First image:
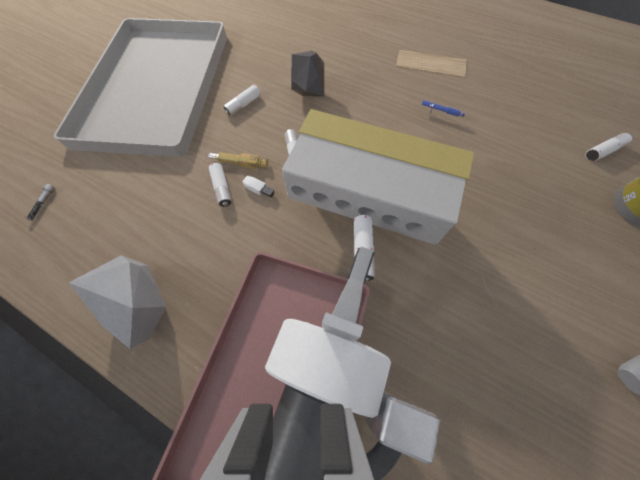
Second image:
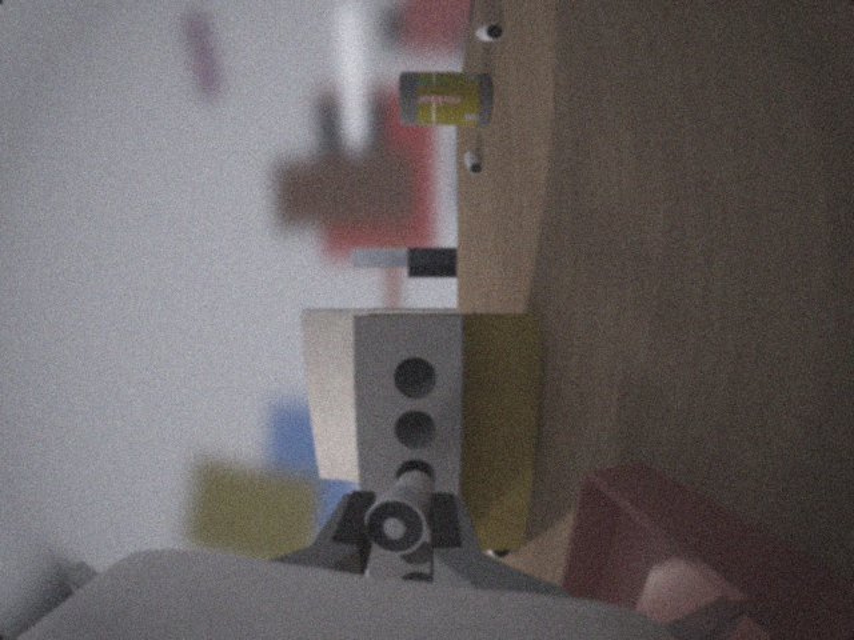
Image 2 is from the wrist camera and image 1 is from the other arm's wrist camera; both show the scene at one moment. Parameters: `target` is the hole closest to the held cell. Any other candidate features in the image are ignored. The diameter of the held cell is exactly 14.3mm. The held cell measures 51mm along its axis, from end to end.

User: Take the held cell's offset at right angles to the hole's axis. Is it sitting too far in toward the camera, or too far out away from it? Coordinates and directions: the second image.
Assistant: Too far out away from it

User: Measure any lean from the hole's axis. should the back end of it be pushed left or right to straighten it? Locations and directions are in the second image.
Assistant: right

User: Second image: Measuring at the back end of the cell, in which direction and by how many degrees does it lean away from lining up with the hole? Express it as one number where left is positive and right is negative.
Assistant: +5°

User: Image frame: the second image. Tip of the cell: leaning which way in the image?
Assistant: Right

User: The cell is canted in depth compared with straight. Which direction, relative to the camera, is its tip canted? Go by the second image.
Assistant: Away from the camera

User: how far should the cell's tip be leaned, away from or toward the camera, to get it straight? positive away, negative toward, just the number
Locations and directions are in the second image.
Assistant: -18°

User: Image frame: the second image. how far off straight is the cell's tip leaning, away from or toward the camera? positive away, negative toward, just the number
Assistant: +18°
